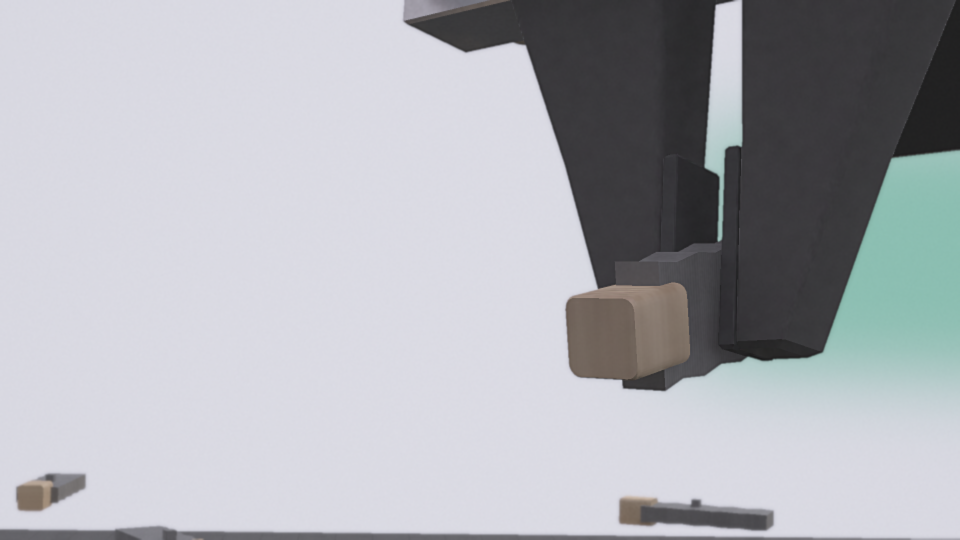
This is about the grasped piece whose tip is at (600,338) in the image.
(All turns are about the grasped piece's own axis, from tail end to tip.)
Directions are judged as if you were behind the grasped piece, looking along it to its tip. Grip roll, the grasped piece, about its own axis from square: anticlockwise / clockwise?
Anticlockwise
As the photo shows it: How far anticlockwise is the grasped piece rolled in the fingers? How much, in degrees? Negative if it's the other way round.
-5
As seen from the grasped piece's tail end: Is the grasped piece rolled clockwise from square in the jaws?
No
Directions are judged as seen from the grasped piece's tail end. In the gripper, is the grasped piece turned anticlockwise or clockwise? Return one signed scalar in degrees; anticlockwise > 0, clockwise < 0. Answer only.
5
